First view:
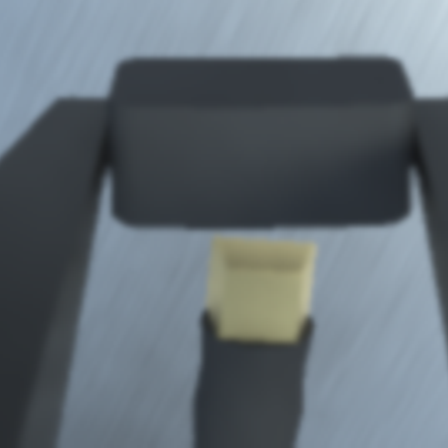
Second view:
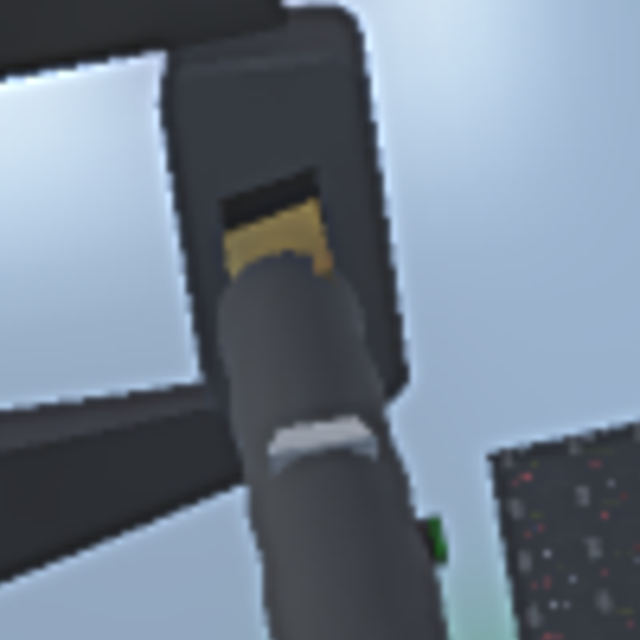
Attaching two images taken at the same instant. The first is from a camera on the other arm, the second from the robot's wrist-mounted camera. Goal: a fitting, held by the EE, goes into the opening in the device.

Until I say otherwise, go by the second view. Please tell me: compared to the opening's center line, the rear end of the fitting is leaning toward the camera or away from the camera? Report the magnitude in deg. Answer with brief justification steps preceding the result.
Leading end at [277, 272]
50 mm back along its center line: [349, 588]
If it were straight, that would be at [283, 544]
The difference has a component of 47.9 px away from the camera
At about 12.7 px/mm, that's 47.9 / 12.7 = 3.8 mm
Its rear end leans asin(3.8 / 50) = 4° that way, so its leading end points toward the camera
Answer: Away, 4°
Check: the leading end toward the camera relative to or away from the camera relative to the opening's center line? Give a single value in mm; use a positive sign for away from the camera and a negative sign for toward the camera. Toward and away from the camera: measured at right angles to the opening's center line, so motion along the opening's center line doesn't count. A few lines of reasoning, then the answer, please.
The second view: leading end at [277, 272], opening at [275, 244]
The first view: leading end at [264, 255], opening at [262, 203]
Let g be the gap along the axis, d the offset away from the second view's camera, and s the offset to the right in the second view
s ≈ 0.1 mm
In the second view it looks 2.4 mm out along the axis: 0.36 g + 0.93 d = 2.4
In the first view it looks 6.6 mm out along the axis: 0.91 g + 0.06 d - 0.41 s = 6.6
Solving: g = 7.3 mm, d = -0.3 mm
Answer: -0.3
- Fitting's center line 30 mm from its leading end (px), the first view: [244, 436]
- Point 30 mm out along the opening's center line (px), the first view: [263, 403]
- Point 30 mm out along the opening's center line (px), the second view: [278, 383]
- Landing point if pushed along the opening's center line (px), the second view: [276, 242]
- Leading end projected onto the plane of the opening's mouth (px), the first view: [264, 203]
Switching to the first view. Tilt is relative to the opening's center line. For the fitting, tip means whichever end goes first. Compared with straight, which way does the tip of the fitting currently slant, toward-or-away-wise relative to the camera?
Toward the camera
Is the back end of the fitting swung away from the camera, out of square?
Yes
